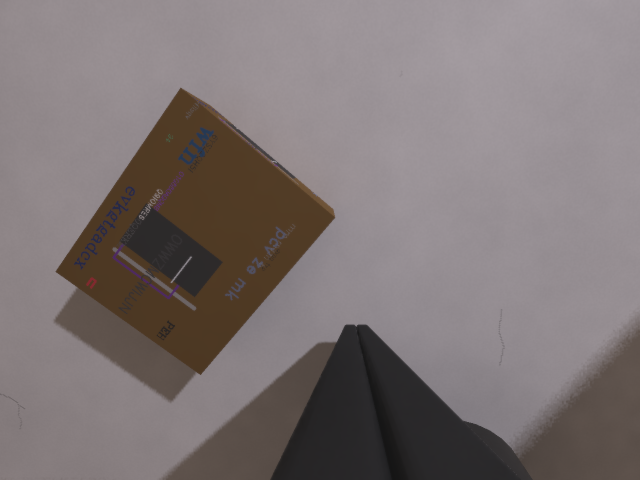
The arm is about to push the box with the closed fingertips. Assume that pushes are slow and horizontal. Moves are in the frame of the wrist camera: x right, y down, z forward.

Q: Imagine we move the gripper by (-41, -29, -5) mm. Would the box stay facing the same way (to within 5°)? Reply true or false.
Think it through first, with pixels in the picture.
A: The push goes from (355, 339) to (237, 258).
In the picture, it goes mostly left.
The center of mass is at (205, 237).
The push's line passes through the center of mass.
Pushing left, through the center of mass, slides it with almost no turn.
Answer: true
